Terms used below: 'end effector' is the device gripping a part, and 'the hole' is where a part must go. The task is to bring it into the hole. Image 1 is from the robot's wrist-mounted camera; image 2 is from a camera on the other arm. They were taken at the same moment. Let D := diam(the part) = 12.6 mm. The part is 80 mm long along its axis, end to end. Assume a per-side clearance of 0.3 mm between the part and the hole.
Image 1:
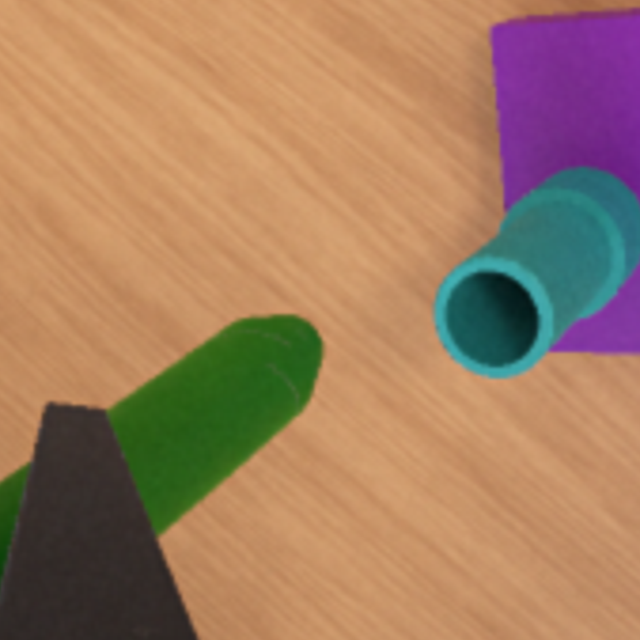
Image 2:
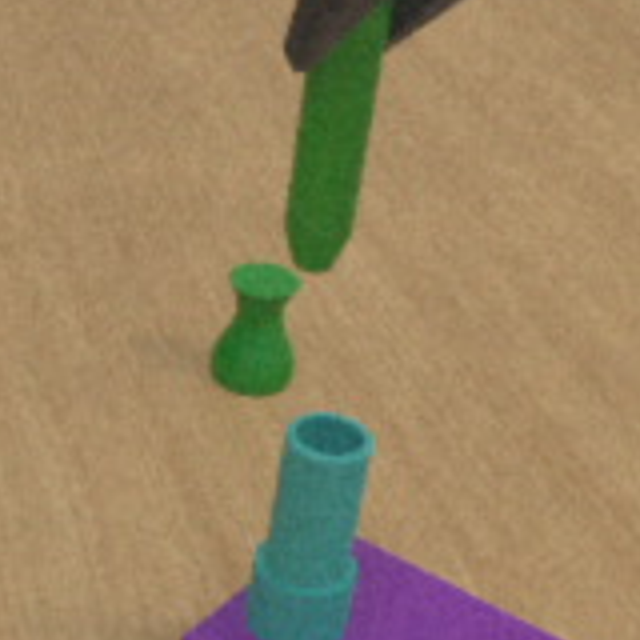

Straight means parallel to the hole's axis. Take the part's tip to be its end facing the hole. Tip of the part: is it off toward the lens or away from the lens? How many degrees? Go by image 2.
Away from the lens, 3°
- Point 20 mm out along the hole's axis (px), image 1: (433, 371)
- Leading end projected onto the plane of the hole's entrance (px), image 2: (289, 397)
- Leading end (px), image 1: (293, 345)
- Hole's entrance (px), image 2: (329, 435)

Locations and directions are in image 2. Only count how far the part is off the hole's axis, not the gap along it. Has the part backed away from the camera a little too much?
Yes

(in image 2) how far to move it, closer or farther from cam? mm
closer, 11.1 mm
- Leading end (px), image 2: (312, 262)
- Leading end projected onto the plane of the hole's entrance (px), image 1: (398, 274)
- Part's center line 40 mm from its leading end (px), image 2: (344, 58)
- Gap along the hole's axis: 29.7 mm
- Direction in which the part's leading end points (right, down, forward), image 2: [-0.03, 0.76, 0.64]
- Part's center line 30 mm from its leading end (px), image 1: (150, 458)
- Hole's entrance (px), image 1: (491, 319)
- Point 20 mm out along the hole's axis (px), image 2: (346, 344)
